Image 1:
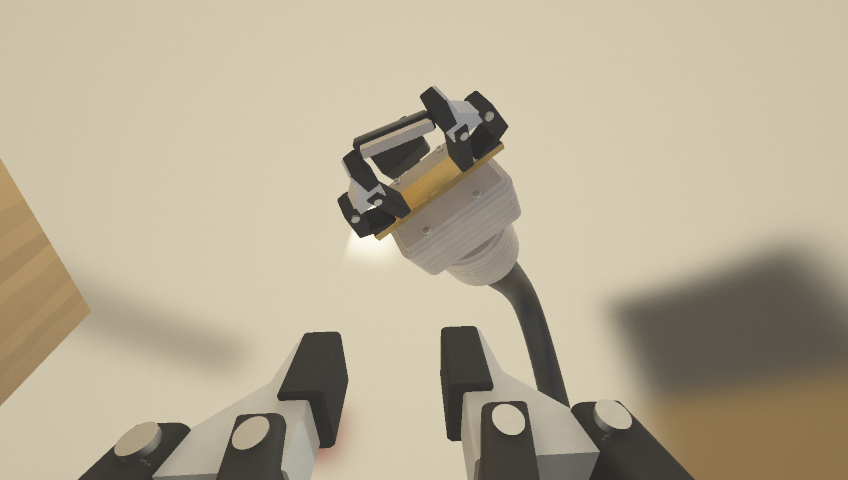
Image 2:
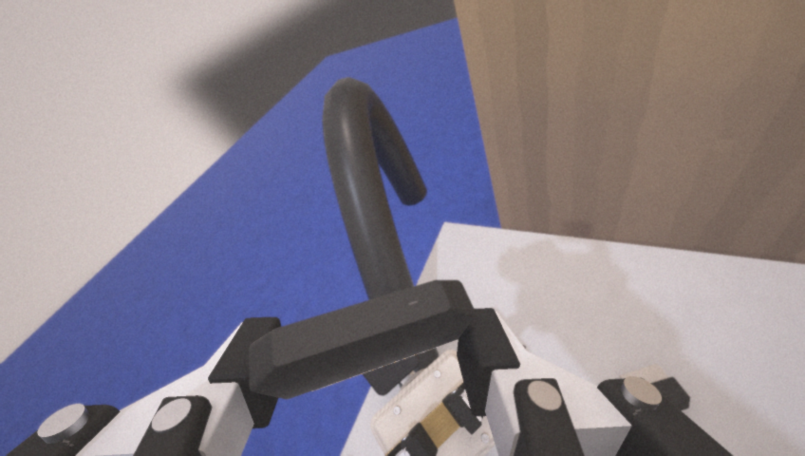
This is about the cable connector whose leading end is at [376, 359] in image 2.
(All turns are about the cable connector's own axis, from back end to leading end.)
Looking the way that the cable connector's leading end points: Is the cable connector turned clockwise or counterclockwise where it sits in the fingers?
counterclockwise

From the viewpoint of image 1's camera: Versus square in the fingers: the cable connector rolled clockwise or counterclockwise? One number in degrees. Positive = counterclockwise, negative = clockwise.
-16
